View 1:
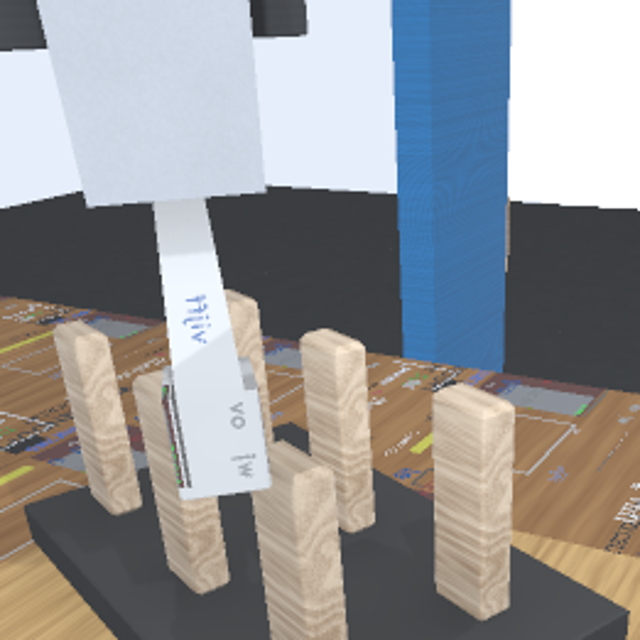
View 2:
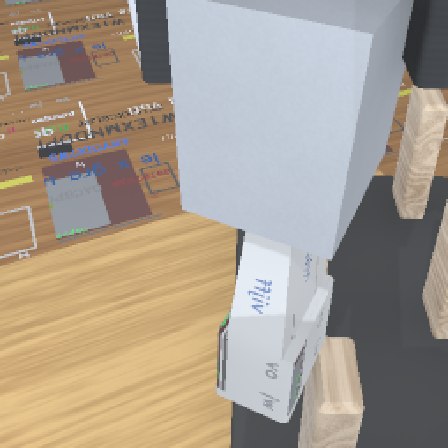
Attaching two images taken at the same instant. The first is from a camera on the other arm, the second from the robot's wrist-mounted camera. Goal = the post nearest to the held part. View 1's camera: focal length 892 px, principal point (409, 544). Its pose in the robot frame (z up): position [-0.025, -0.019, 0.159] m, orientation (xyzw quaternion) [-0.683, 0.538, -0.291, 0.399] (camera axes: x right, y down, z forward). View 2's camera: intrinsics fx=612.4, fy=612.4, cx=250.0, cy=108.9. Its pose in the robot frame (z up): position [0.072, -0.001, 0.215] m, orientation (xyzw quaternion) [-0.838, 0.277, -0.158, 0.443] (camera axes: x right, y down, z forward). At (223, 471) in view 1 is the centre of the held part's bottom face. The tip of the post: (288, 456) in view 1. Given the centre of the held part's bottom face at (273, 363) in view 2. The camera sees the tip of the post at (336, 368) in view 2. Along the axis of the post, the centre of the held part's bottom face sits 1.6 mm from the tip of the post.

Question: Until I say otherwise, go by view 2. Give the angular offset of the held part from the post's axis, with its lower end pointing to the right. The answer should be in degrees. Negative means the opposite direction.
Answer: -1
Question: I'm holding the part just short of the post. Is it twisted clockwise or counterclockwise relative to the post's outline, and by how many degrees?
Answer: Clockwise, 25 degrees.
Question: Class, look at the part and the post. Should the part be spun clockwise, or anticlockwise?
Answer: anticlockwise
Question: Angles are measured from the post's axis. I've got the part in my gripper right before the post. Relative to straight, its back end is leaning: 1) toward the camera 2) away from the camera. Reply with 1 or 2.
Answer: 2
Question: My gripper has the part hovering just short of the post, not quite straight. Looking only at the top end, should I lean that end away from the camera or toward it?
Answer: Toward the camera.
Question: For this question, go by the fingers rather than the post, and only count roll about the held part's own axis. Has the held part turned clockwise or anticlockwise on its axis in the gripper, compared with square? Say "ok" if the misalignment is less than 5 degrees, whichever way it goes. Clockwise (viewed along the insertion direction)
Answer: Clockwise
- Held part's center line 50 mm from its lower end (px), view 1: (185, 235)
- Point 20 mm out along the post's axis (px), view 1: (279, 374)
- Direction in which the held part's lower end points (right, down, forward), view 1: [0.06, 0.90, 0.43]
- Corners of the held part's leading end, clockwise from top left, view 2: (262, 311), (326, 336), (286, 426), (214, 393)
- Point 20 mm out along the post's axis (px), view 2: (344, 319)
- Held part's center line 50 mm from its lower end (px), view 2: (288, 208)
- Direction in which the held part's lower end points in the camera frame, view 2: [-0.05, 0.88, 0.48]
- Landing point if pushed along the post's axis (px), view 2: (272, 367)
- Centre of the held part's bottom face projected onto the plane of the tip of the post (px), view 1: (224, 477)
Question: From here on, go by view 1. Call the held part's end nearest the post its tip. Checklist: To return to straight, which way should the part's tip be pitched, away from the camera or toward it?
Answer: The tip should be pitched 5° away from the camera.
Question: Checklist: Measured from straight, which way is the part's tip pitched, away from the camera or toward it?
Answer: The tip is pitched 5° toward the camera.
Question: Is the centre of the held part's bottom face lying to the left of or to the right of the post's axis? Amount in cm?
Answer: Left, 1.48 cm
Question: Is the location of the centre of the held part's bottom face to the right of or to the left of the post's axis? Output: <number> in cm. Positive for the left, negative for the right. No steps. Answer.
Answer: 1.48
